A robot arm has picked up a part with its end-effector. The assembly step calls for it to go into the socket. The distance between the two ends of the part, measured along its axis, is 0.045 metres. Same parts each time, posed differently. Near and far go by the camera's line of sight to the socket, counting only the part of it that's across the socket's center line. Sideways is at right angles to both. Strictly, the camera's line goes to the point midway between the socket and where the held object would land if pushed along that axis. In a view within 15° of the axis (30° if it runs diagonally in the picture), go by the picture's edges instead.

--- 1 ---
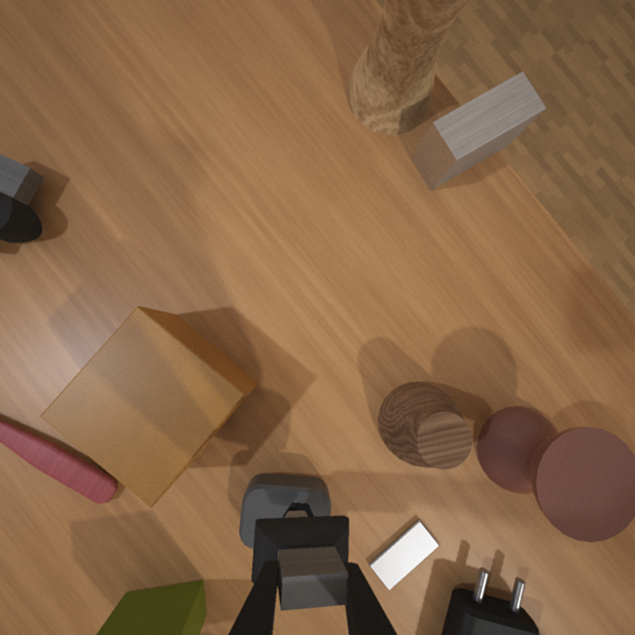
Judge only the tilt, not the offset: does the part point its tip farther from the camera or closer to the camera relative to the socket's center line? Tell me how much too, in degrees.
7° farther
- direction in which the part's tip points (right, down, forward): [-0.20, 0.17, 0.96]

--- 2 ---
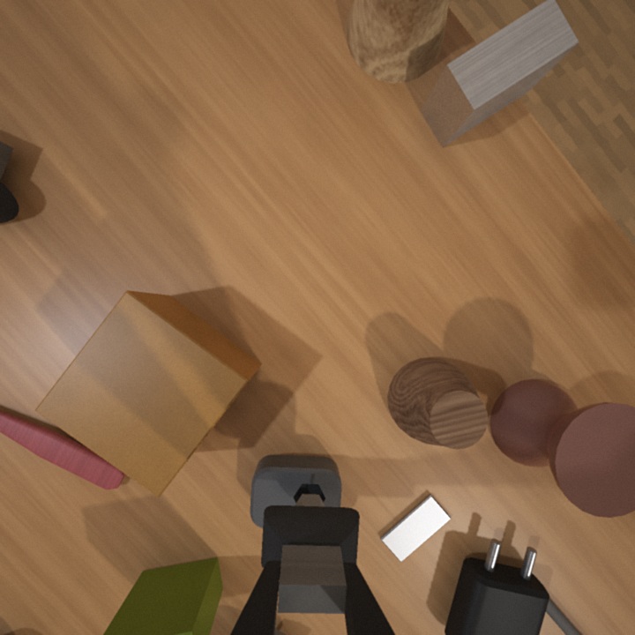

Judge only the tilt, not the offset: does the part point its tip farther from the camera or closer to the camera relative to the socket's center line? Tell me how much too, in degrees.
0°
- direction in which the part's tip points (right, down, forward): [-0.05, -0.03, 1.00]

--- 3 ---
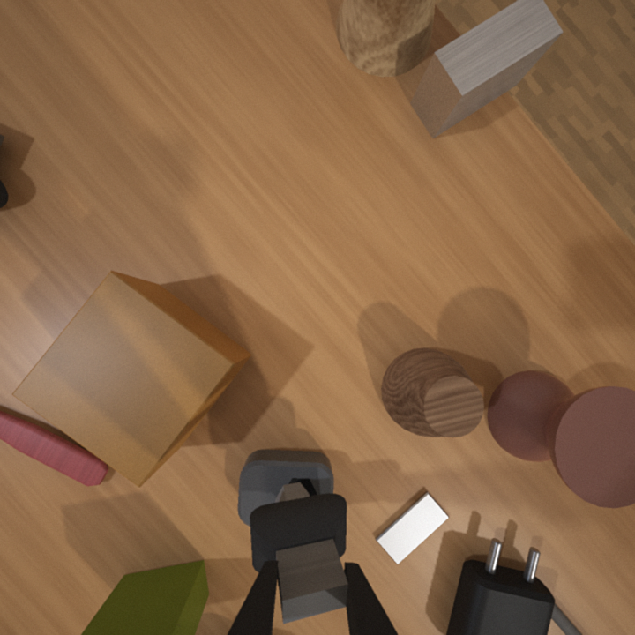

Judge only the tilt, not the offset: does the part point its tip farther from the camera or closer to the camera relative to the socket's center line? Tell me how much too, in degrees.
13° closer
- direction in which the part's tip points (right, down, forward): [-0.24, -0.21, 0.95]

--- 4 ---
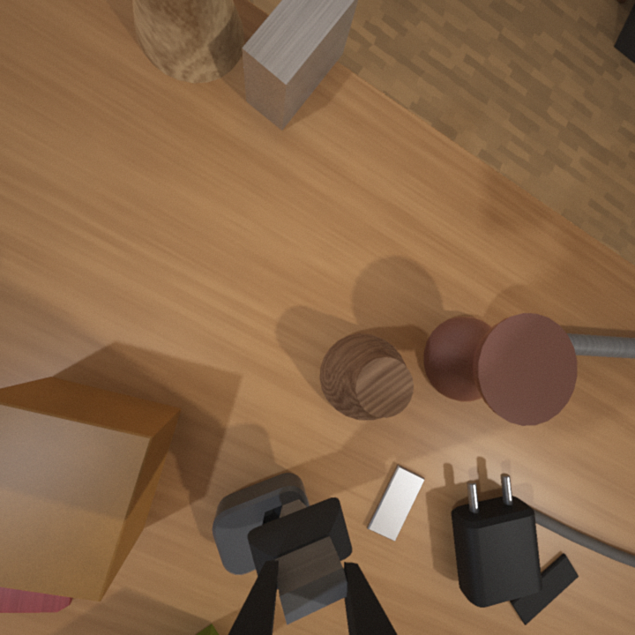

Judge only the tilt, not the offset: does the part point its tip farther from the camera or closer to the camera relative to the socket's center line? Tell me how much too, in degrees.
2° farther
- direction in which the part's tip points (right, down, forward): [-0.22, 0.05, 0.98]

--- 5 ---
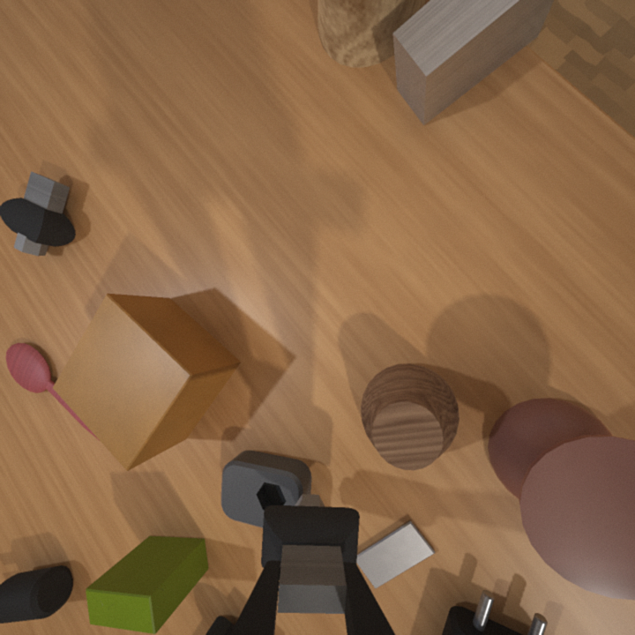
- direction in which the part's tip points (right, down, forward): [-0.05, -0.03, 1.00]

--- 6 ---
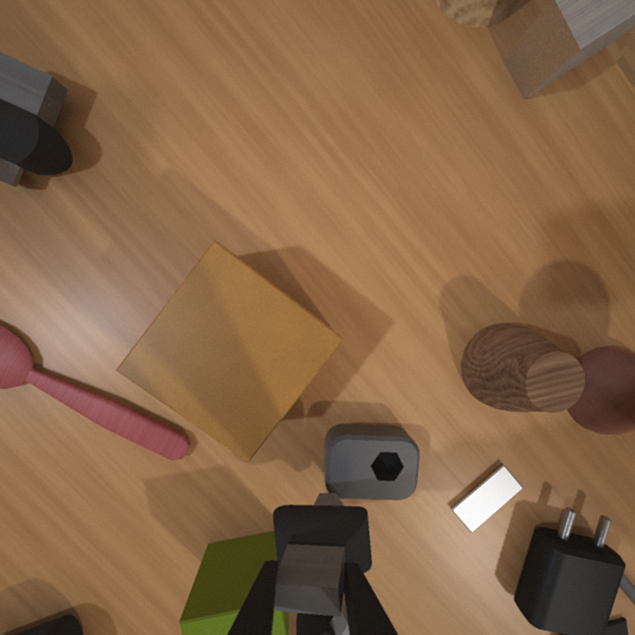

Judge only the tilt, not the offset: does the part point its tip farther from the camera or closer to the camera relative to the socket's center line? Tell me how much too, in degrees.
5° farther
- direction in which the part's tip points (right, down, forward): [0.18, -0.06, 0.98]

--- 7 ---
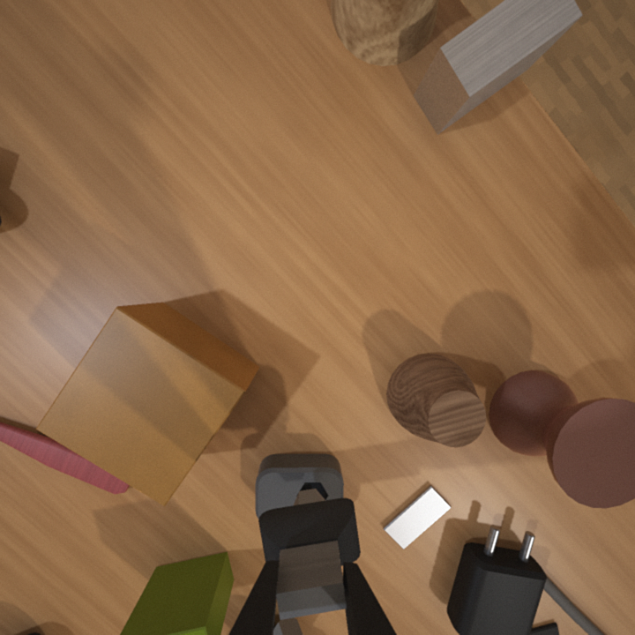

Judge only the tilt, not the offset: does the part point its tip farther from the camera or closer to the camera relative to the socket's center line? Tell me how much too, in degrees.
0°
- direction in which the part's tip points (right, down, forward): [-0.04, -0.10, 0.99]
